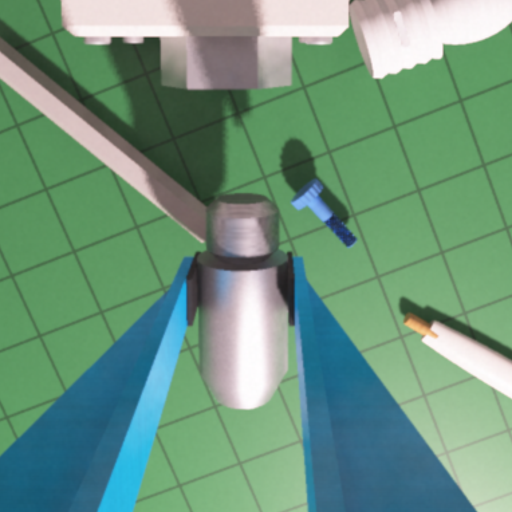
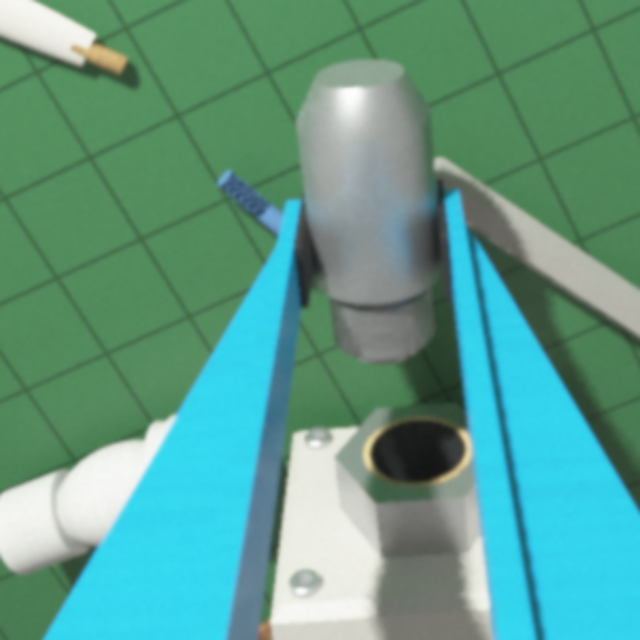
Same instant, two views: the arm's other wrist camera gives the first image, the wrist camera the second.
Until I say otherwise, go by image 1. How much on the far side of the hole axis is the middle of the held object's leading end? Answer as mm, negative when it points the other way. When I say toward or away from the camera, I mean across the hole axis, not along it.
-5.7

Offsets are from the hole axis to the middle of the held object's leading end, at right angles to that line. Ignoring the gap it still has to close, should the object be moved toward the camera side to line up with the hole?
No

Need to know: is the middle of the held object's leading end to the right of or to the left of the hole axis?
right

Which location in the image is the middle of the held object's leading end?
(242, 198)

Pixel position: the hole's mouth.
(226, 85)

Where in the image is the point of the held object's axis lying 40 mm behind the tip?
(243, 361)

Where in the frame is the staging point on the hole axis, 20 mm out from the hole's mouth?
(227, 169)

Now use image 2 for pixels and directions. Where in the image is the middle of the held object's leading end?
(385, 344)

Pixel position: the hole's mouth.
(417, 450)

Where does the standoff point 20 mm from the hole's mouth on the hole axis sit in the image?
(409, 354)

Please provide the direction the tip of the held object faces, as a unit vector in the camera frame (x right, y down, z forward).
[0.08, 0.95, 0.31]

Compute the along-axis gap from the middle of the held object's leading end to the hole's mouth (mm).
25.9 mm

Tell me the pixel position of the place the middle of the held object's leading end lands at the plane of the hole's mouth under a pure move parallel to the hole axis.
(397, 472)

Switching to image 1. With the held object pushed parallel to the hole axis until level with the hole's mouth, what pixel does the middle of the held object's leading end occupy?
(241, 86)
